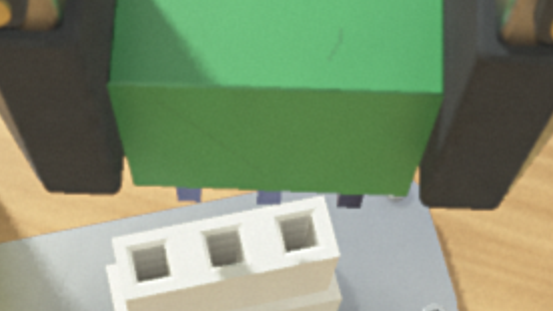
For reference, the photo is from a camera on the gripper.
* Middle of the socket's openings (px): (225, 247)
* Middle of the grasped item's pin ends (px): (269, 194)
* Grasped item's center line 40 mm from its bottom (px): (275, 50)
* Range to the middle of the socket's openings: 16.2 cm
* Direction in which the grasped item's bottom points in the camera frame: [0.04, 0.28, 0.96]
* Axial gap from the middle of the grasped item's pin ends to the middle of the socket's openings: 8.3 mm
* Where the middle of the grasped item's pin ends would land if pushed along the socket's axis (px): (265, 216)
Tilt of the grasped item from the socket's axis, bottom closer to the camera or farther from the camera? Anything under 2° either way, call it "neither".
neither
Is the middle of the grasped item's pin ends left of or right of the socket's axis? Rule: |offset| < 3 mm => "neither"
Right
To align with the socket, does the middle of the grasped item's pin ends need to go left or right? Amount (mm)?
Left, 5.8 mm
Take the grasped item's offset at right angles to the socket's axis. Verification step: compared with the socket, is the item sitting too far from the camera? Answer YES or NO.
YES
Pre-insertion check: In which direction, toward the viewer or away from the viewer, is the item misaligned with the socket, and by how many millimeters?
Away from the viewer, 6.0 mm
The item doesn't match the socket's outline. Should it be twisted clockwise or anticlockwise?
anticlockwise
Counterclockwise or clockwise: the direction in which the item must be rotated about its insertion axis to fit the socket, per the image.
counterclockwise
